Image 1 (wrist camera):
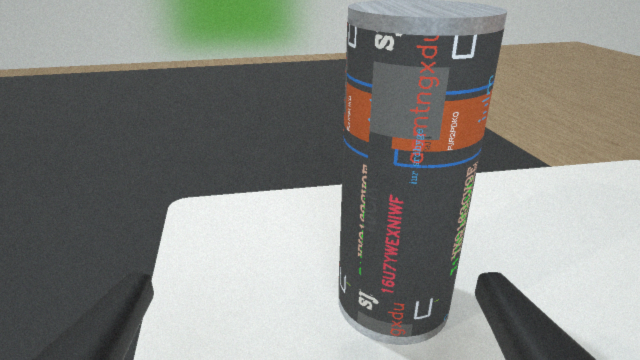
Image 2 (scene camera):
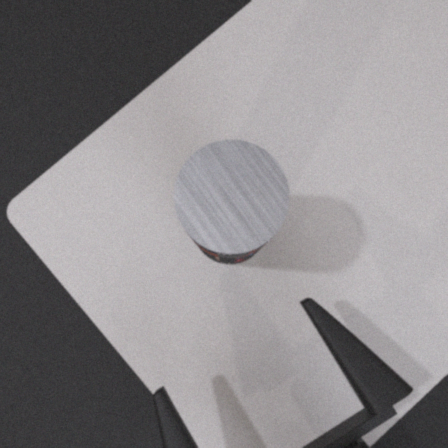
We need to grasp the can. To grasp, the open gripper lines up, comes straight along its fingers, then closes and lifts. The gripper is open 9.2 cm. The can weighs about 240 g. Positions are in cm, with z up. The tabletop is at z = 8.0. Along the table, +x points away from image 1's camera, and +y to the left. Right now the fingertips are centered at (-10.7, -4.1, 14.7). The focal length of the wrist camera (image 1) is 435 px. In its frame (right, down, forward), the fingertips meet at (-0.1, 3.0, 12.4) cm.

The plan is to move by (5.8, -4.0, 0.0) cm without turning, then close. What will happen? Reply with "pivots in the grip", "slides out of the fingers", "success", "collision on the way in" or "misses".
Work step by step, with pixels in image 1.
Open fingertips: (301, 188) and (529, 188)
Their height above the table: 6.7 cm
Way in: clear.
The fingers overlap it by 2.0 cm from their tips.
Width at the pads: 5.0 cm
Once gripped, the pads press on it about 20° from head-on.
Weight: about 240 g
Center of mass: (406, 179)
The pads can hold that.
Answer: success
